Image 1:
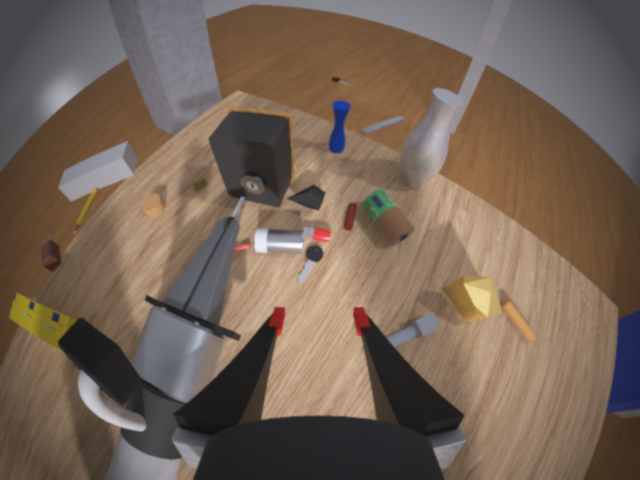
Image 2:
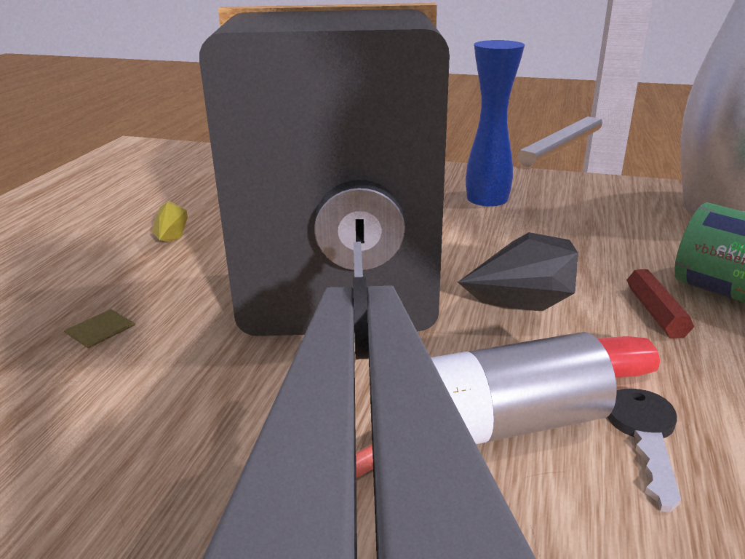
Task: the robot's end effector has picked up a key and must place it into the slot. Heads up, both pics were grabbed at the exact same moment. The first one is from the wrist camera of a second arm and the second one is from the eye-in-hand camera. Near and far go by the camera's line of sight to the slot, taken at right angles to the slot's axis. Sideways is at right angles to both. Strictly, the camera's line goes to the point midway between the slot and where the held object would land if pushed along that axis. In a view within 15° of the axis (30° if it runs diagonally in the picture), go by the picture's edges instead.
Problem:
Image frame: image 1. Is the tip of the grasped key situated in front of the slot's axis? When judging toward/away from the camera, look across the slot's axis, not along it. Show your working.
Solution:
Image 1: tip at (243, 197), slot at (252, 185)
Image 2: tip at (357, 249), slot at (359, 231)
Let g be the gap along the axis, d the offset away from image 1's camera, and s the offset to the right in image 1
s ≈ -2.3 mm
In image 1 it looks 15.0 mm out along the axis: 0.84 g + 0.55 d = 15.0
In image 2 it looks 5.3 mm out along the axis: 0.42 g + 0.81 d + 0.41 s = 5.3
Solving: g = 19.4 mm, d = -2.3 mm
Answer: yes
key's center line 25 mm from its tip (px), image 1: (234, 216)
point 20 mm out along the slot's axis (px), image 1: (245, 199)
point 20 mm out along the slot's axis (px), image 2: (360, 260)
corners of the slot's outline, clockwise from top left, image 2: (355, 219), (363, 218), (364, 243), (355, 243)
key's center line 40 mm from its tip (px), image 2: (360, 324)
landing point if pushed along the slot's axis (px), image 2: (356, 222)
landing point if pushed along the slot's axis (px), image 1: (251, 183)
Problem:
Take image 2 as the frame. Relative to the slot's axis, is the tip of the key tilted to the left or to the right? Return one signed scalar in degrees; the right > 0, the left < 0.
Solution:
-1
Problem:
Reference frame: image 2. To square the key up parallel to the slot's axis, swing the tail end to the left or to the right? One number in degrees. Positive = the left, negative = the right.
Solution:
1
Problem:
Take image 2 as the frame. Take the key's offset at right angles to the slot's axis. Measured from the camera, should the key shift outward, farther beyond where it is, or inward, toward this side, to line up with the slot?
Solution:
Outward
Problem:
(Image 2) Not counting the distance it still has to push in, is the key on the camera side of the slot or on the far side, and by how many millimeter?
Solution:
On the camera side, 3.2 mm.
